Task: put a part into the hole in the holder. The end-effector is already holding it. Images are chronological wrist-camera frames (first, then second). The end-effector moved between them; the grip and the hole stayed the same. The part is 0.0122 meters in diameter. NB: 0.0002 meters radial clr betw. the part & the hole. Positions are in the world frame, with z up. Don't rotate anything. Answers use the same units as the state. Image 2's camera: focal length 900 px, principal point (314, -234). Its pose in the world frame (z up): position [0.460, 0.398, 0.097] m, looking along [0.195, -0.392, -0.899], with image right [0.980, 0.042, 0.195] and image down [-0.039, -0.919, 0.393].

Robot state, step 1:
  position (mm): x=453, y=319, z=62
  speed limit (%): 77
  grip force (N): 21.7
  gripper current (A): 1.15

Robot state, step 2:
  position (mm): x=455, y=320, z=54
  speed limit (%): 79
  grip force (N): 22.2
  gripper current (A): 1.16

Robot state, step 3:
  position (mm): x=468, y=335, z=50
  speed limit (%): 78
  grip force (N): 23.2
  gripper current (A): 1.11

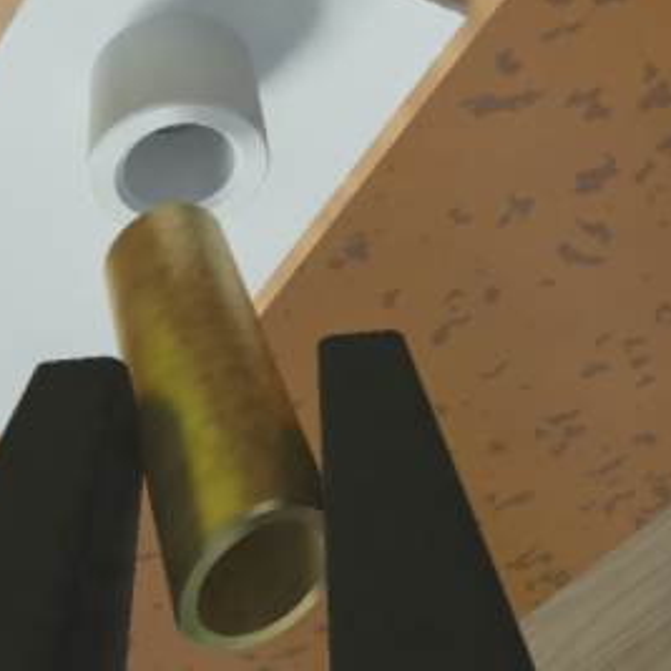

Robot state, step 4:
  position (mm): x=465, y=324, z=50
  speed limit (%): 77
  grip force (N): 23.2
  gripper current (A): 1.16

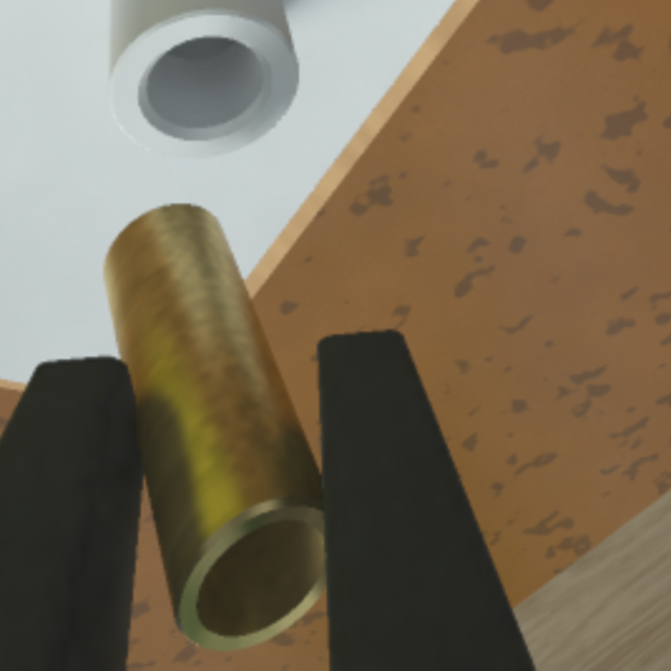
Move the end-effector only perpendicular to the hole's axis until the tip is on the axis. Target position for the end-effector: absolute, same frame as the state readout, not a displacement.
x=470, y=334, z=50
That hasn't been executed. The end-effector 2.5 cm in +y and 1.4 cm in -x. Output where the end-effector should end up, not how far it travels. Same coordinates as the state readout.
x=451, y=349, z=50
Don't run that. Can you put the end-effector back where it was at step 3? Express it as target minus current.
x=3, y=11, z=0
